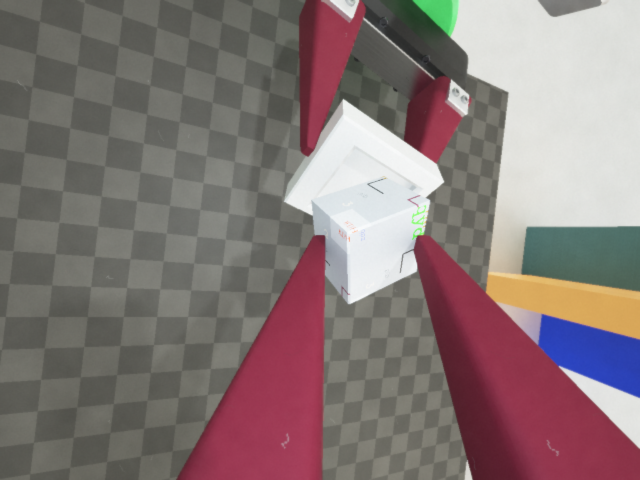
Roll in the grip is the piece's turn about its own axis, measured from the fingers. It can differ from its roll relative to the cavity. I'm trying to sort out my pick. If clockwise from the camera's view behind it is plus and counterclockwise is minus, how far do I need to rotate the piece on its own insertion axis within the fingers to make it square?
4°

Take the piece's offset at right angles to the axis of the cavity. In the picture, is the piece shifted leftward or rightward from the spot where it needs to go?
It's shifted leftward.

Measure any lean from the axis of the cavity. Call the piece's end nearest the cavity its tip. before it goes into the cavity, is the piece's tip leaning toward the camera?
no

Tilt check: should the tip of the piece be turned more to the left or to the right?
right

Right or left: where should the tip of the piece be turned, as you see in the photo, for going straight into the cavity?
right

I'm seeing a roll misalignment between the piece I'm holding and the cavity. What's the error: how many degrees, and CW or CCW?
34° CCW

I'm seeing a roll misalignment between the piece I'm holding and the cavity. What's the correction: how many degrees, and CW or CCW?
34° CW

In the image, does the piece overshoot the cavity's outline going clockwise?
No.

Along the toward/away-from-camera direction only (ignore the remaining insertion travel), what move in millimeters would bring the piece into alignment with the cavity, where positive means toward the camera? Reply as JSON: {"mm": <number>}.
{"mm": -5.3}

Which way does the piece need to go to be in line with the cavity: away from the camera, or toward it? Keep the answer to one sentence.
It needs to go away from the camera.

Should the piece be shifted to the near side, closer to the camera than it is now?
No
